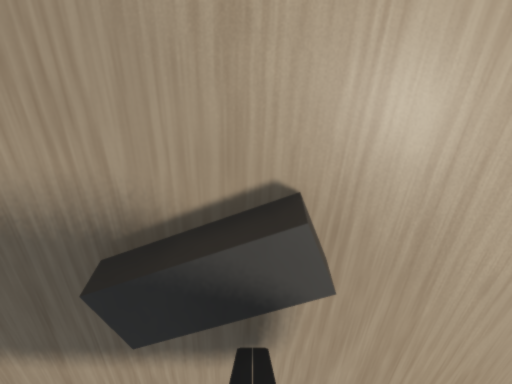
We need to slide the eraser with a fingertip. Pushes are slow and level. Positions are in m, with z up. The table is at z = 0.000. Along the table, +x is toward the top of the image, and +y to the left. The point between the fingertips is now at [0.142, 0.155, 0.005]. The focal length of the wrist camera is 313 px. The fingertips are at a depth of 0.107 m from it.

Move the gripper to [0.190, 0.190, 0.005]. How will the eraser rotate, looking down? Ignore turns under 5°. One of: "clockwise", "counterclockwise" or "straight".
clockwise
